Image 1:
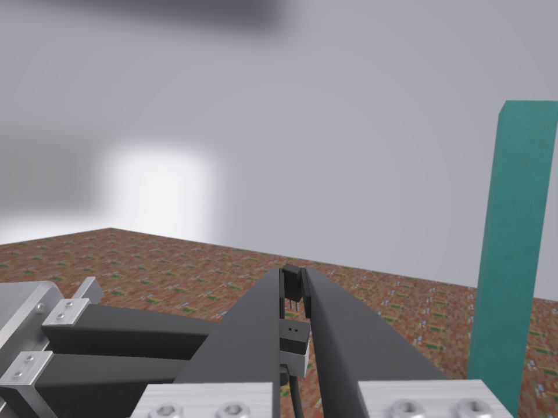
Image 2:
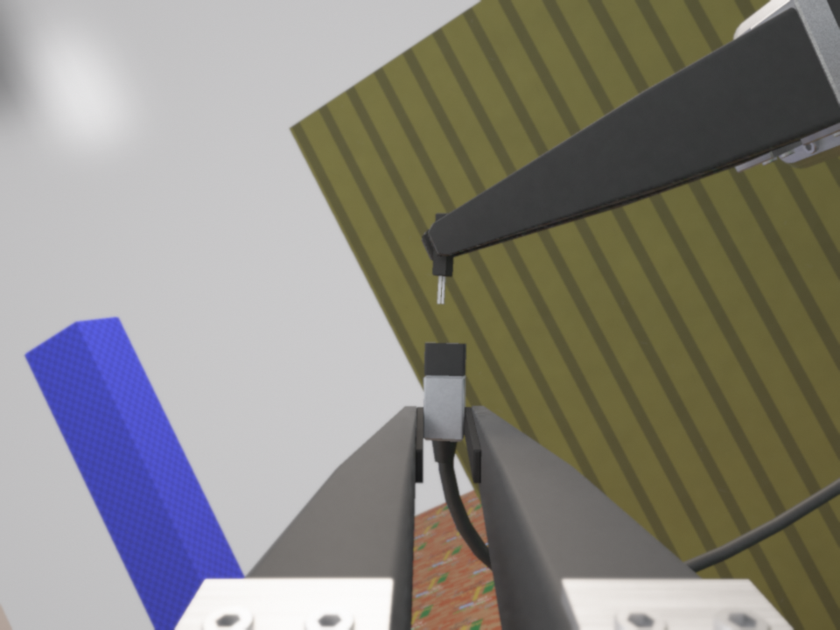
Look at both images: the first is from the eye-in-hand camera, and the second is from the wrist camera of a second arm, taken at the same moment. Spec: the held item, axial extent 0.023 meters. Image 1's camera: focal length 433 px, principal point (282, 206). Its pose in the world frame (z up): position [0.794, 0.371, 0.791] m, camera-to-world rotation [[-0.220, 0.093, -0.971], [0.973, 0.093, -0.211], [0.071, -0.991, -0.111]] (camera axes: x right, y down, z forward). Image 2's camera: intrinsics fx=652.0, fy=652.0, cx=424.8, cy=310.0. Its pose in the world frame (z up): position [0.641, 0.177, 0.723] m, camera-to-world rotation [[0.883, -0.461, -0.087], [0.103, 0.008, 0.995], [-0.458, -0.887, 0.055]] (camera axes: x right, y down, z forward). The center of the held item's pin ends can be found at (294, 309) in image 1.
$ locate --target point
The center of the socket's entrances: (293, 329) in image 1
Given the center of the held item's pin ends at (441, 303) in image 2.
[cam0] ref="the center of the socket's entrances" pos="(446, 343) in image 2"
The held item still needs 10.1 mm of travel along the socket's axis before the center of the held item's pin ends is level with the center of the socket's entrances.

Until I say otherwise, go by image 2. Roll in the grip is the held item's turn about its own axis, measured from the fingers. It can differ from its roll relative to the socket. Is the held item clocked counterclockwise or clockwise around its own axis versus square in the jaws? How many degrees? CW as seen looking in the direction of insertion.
Hard to tell from this view: somewhere between 41.0° clockwise and 12.0° clockwise. I'd look again from closer, or from another side.
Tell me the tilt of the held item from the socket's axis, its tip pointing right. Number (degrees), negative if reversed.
-2.2
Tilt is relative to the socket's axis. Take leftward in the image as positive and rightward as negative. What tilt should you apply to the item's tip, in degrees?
-2.2°
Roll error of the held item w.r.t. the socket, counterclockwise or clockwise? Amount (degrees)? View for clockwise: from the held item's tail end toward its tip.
Can't tell exactly from this view: somewhere between 30.0° clockwise and 1.0° clockwise. A closer look or another angle would help.
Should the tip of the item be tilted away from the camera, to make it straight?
No
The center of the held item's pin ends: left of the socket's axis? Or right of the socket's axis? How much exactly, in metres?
Left, 0.002 m
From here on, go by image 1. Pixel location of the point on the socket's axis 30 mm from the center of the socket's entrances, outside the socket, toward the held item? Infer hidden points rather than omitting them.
(293, 275)
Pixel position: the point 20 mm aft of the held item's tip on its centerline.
(291, 273)
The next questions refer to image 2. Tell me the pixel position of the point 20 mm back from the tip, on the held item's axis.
(445, 225)
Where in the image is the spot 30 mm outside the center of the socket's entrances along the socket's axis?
(448, 226)
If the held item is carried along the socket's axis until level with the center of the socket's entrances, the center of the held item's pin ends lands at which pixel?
(440, 342)
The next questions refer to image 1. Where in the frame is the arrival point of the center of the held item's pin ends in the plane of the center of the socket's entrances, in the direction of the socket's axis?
(294, 326)
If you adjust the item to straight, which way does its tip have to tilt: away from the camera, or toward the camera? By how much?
Toward the camera, 1.9 degrees
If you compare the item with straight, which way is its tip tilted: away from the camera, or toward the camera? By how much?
Away from the camera, 1.9 degrees
